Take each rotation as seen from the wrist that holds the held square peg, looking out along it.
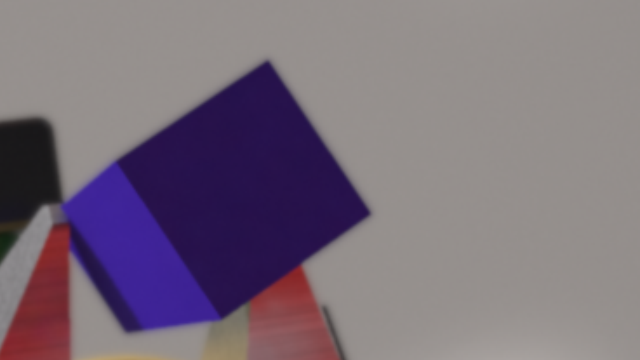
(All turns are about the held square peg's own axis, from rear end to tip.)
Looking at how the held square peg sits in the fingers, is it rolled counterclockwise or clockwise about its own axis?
Clockwise
